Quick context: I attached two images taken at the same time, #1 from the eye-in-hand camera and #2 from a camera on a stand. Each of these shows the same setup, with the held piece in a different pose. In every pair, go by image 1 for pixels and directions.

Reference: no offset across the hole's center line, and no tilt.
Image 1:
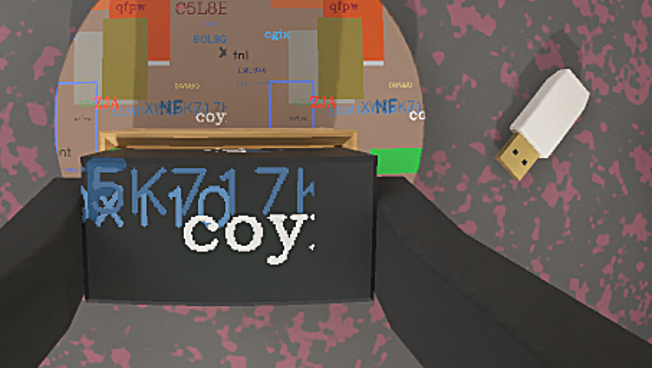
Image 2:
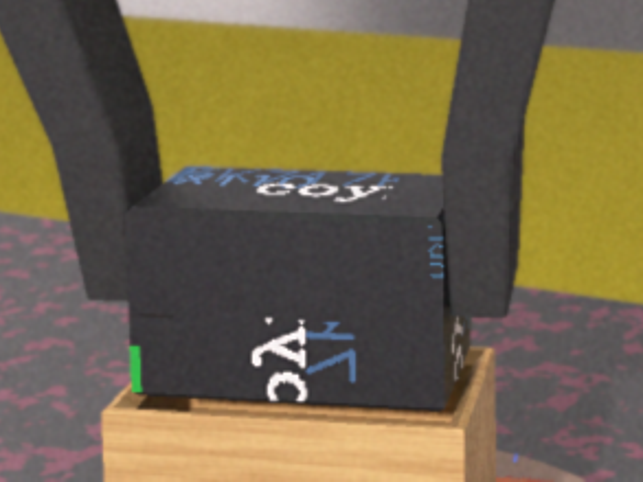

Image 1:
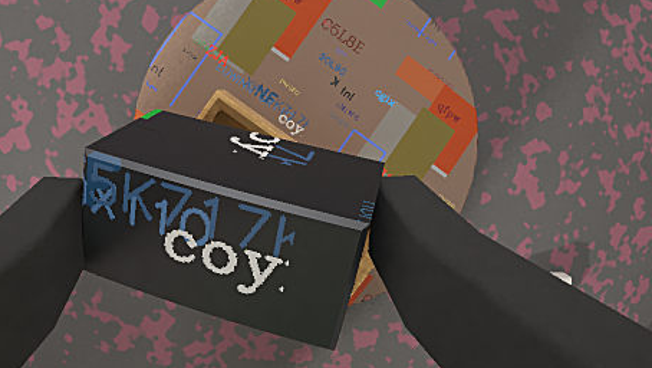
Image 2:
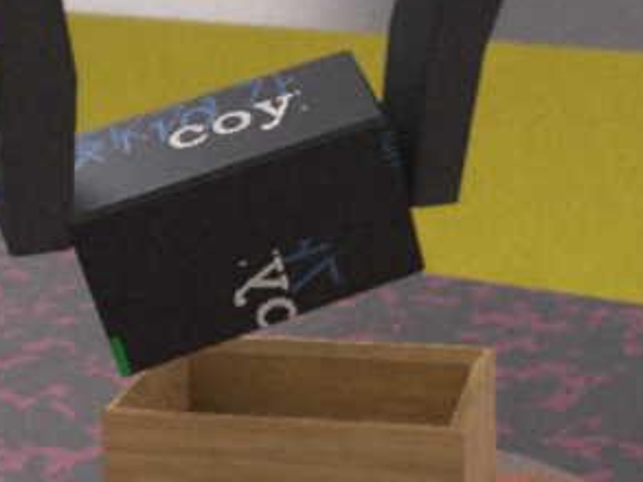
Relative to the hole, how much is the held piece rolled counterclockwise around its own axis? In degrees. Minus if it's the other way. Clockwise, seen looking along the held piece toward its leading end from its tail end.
25
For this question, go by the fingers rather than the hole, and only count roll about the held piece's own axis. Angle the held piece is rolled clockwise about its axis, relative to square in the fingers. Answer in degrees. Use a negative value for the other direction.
8
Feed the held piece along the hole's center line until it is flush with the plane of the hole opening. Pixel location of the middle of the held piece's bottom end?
[256, 179]
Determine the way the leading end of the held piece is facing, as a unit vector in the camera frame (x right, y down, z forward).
[0.33, -0.20, 0.92]

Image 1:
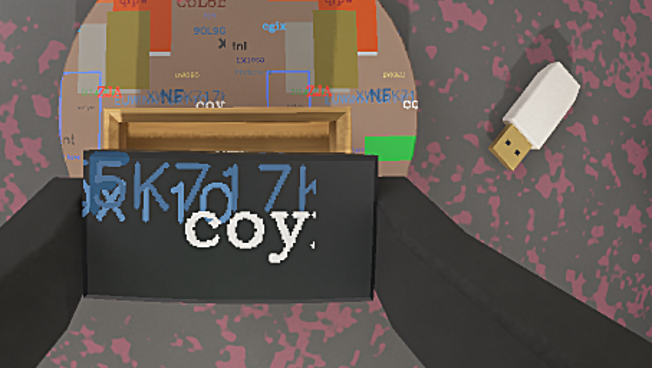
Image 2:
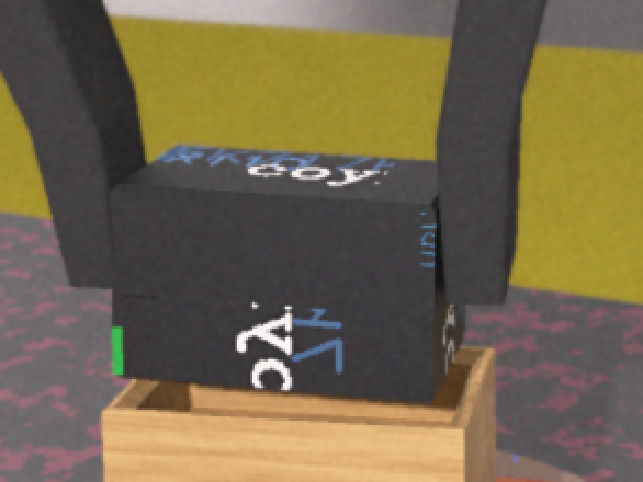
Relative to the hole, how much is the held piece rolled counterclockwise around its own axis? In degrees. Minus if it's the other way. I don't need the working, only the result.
-1
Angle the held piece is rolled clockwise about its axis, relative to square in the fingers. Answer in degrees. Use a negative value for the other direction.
1
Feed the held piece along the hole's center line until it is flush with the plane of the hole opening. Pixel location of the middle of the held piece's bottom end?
[226, 207]
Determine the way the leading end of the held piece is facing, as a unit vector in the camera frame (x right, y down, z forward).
[-0.03, 0.10, 1.00]
